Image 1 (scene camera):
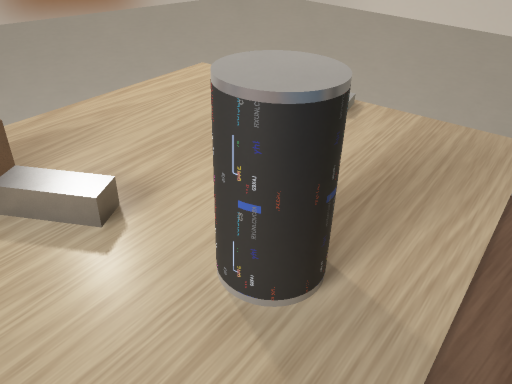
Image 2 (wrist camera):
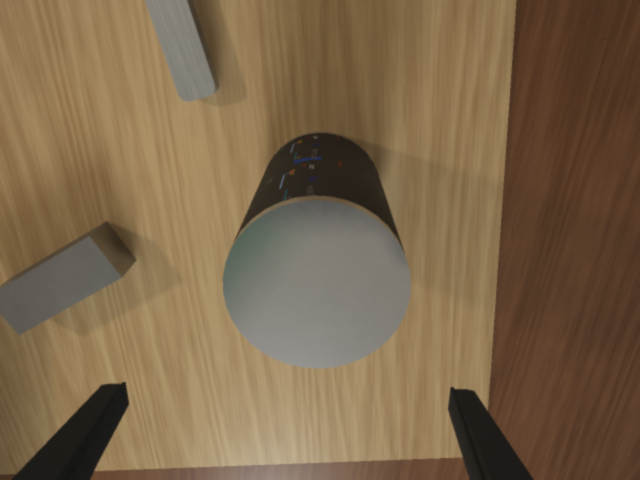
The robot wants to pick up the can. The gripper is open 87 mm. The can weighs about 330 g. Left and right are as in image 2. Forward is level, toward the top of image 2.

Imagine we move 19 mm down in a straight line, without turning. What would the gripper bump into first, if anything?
Nothing
